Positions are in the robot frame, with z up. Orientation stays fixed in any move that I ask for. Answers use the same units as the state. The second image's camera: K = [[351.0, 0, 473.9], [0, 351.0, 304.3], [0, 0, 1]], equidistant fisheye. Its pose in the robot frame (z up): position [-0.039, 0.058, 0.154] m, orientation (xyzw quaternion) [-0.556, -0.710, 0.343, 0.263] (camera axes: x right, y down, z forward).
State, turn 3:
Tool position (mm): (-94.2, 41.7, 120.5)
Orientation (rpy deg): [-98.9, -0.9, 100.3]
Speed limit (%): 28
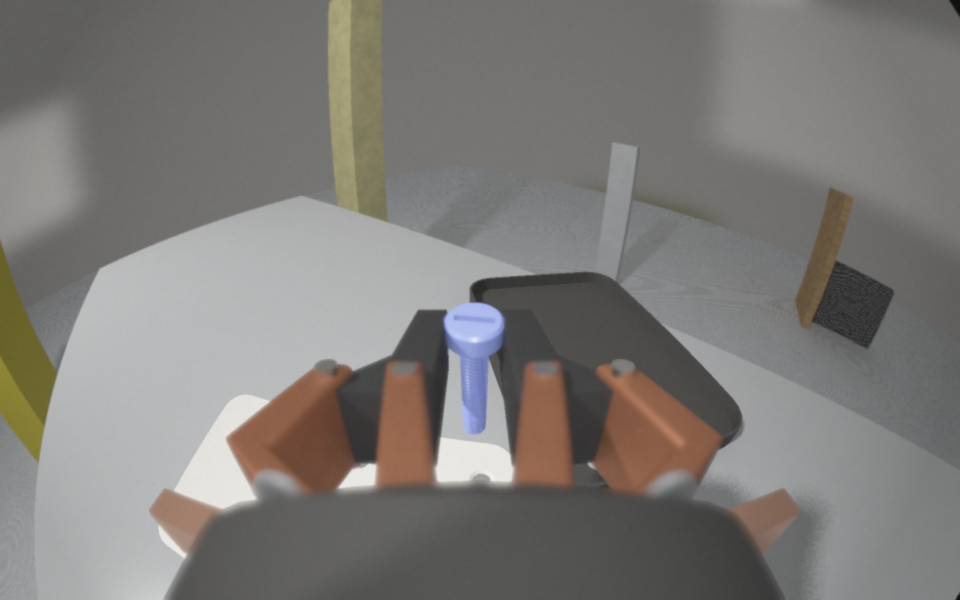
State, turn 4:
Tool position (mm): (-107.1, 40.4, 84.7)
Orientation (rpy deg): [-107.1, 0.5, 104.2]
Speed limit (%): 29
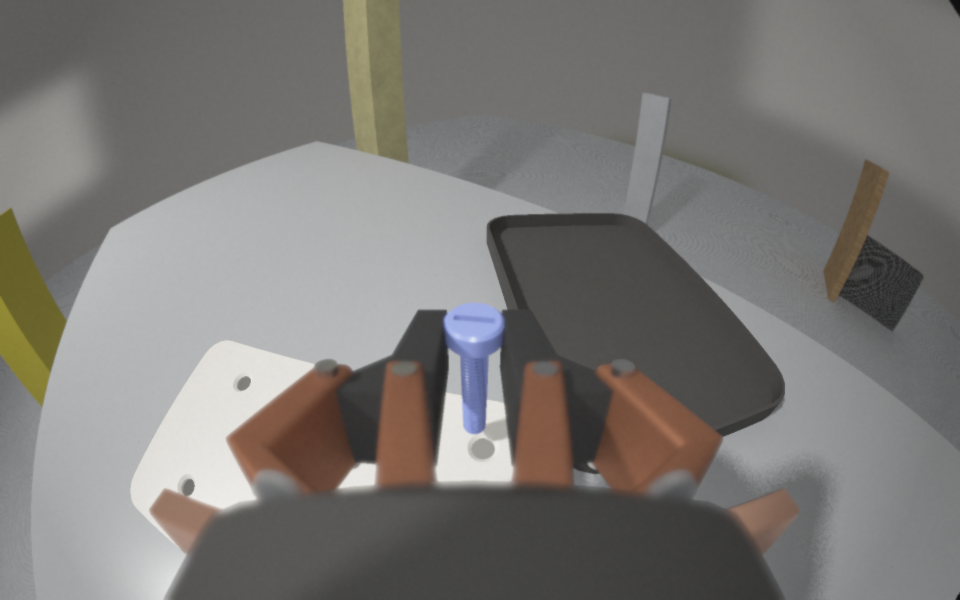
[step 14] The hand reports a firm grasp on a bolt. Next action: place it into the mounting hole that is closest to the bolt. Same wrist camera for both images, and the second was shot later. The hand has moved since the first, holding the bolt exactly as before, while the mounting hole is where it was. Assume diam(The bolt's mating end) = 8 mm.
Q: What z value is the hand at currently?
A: 84.7 mm
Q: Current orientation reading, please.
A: [-107.1, 0.5, 104.2]
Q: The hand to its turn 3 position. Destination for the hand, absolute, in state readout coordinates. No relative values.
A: (-94.2, 41.7, 120.5)
